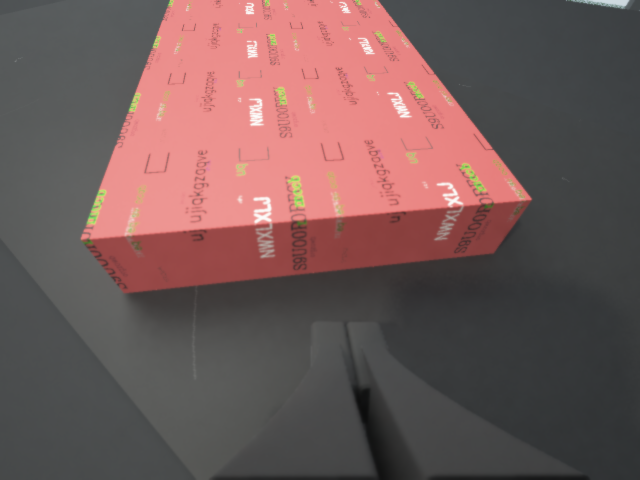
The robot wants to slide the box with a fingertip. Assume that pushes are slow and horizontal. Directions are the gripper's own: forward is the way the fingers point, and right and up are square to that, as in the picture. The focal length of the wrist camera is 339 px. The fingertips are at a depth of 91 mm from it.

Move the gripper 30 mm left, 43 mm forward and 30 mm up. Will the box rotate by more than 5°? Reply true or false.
true

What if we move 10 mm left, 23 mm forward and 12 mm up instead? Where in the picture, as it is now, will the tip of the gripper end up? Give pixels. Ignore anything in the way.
(308, 264)
